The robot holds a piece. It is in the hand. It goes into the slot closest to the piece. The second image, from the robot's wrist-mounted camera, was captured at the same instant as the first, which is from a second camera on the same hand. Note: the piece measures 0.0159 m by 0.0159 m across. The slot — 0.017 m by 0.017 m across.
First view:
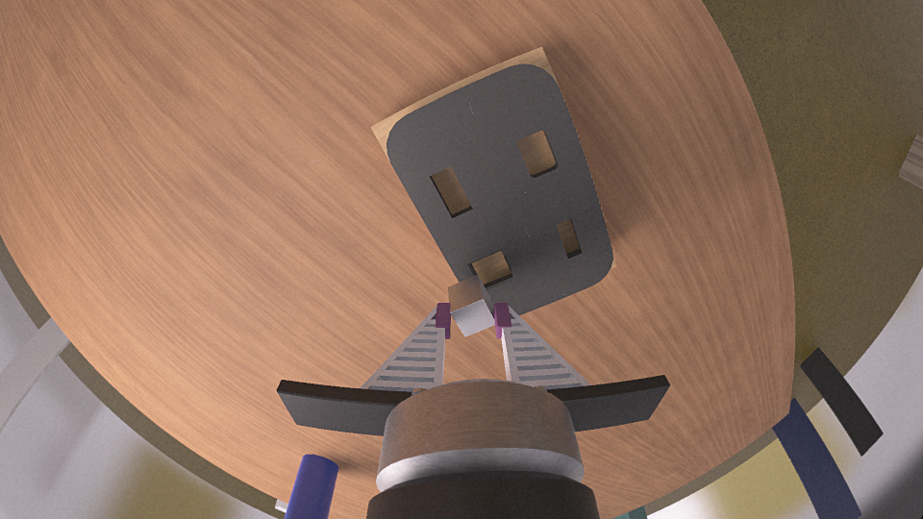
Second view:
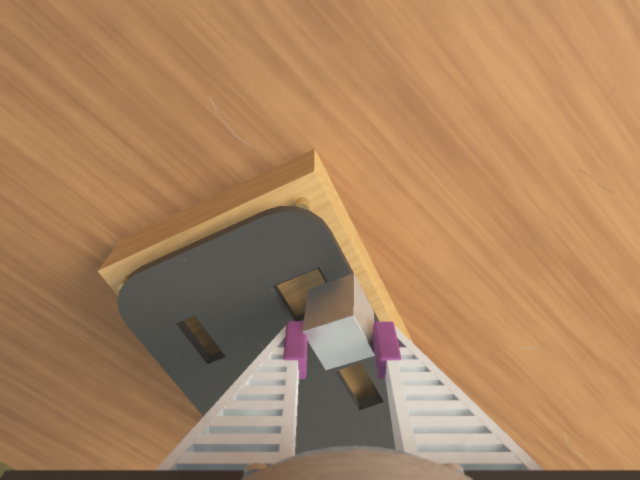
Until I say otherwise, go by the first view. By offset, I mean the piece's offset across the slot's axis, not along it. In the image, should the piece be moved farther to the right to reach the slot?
Yes
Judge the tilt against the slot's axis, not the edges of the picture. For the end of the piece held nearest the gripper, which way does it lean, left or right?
right
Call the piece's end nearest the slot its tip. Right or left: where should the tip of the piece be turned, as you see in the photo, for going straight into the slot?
right
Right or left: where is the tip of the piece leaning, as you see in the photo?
left
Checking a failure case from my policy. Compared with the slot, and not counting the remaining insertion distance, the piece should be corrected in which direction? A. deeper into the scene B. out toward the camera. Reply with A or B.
B
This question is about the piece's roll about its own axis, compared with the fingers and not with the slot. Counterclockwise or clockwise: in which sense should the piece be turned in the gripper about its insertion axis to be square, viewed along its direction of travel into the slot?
Clockwise
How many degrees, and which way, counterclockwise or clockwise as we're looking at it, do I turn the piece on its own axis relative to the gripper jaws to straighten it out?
25 degrees clockwise
